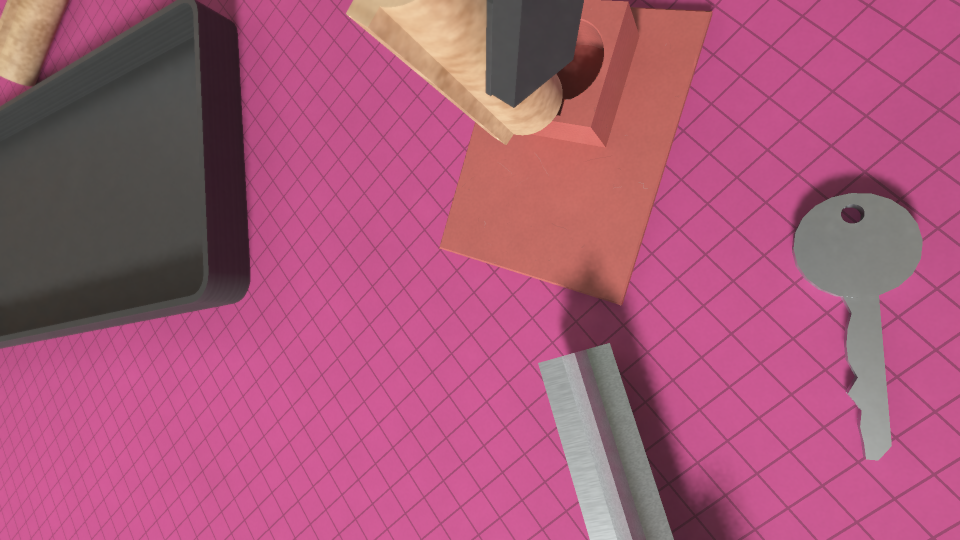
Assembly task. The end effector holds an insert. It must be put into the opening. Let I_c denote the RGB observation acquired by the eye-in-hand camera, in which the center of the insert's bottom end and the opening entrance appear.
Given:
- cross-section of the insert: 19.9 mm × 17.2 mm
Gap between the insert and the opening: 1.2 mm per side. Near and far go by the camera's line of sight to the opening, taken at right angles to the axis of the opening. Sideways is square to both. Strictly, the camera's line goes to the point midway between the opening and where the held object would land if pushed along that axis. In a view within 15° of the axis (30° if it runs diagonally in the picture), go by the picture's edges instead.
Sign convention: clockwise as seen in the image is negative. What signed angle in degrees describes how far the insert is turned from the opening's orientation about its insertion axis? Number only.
-19
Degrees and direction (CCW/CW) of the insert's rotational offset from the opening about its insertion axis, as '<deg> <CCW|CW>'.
19 CW
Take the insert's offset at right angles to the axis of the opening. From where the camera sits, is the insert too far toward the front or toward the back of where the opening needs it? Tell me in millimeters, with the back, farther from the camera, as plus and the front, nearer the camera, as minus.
-2.9 mm
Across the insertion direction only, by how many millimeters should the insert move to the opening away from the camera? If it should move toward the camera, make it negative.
+2.9 mm
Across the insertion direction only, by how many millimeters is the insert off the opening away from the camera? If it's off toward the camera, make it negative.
-2.9 mm
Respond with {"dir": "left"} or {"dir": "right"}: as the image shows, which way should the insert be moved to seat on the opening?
{"dir": "right"}
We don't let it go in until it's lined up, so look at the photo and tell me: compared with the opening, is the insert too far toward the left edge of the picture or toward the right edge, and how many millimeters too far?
Toward the left edge, 11.5 mm
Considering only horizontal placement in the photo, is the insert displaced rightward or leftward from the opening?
It's displaced leftward.
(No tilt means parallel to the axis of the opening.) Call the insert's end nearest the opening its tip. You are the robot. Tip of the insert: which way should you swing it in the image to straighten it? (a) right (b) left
a
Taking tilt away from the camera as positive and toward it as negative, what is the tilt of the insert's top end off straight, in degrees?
-3°
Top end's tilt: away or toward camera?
toward
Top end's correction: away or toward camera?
away
